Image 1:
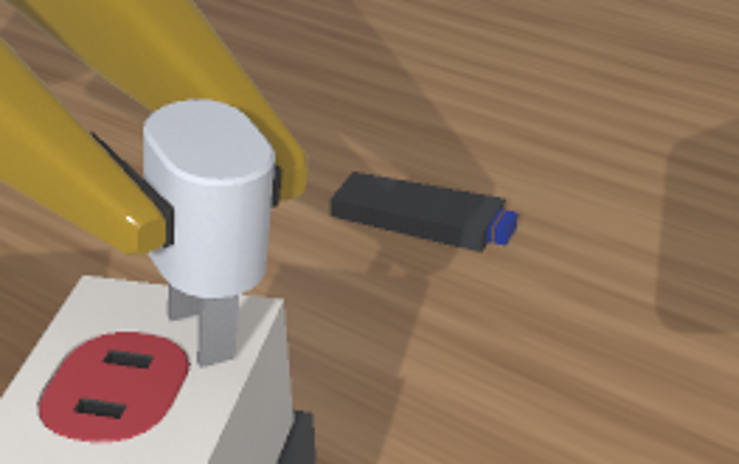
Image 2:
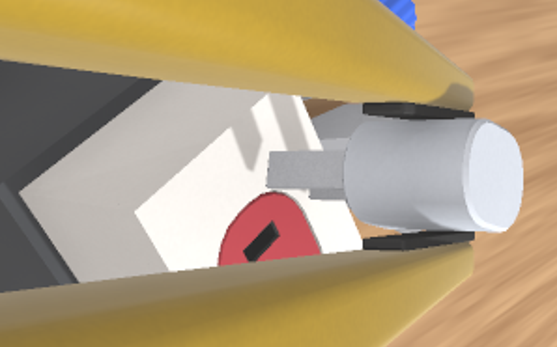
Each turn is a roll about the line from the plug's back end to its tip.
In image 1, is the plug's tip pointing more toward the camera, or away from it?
Away

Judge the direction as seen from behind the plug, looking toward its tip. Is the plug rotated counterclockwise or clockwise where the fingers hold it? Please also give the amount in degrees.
9.9 deg clockwise

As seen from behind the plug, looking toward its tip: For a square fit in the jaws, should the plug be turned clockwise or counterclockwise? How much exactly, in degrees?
9.9 deg counterclockwise

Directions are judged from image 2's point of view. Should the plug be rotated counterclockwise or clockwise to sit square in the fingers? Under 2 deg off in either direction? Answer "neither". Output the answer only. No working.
Counterclockwise
